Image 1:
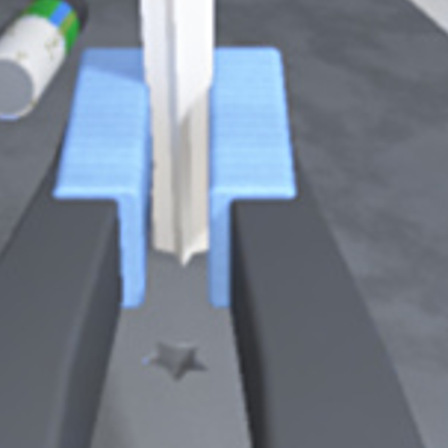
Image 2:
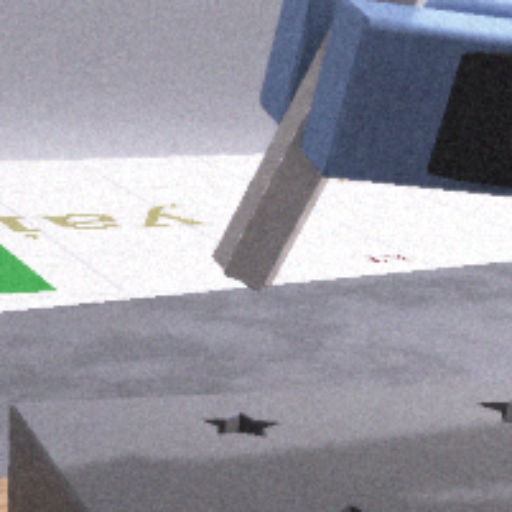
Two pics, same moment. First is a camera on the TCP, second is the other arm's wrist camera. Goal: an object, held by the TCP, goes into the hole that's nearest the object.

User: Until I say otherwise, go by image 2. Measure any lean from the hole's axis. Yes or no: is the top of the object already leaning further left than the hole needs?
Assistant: no
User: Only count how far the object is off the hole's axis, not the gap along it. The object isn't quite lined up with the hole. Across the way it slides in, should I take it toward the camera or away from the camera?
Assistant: away
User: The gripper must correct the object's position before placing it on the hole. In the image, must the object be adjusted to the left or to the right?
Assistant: To the right
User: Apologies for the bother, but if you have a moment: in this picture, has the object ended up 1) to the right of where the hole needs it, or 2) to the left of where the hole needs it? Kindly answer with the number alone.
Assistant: 2
